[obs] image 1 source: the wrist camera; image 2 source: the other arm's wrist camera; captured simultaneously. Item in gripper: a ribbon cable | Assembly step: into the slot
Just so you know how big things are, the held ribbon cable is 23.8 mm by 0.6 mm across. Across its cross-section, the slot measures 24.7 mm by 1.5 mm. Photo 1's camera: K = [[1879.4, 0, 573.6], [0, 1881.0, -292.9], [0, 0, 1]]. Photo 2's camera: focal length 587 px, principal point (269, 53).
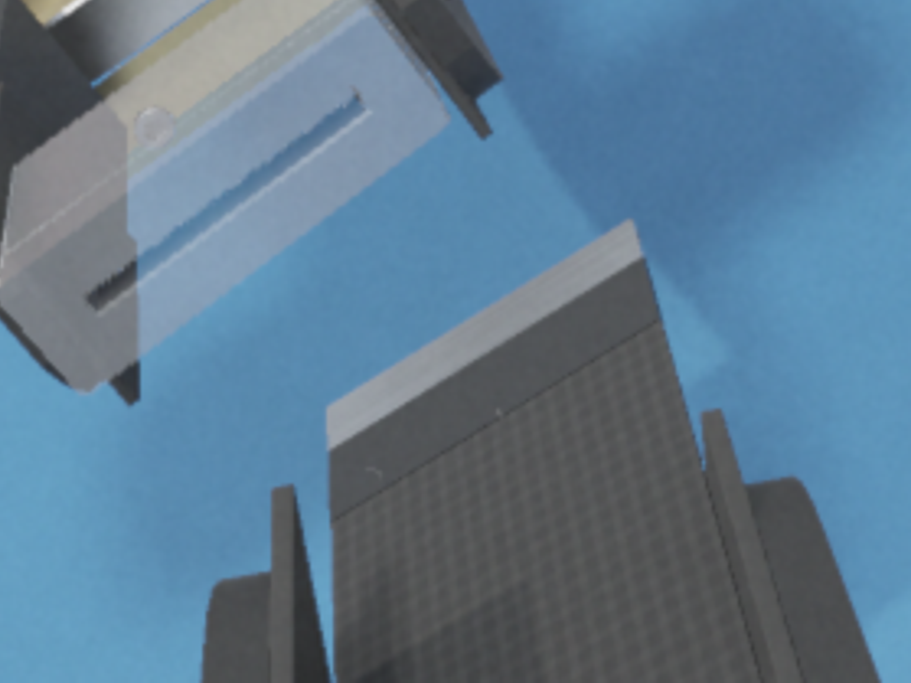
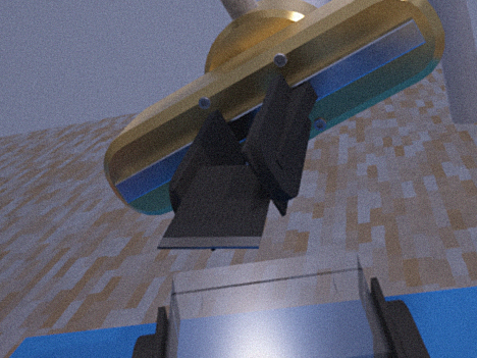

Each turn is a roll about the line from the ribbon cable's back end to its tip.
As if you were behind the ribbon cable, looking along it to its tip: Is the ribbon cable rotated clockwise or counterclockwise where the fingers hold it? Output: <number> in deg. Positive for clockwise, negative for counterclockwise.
-27
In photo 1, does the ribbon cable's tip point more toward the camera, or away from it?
Away
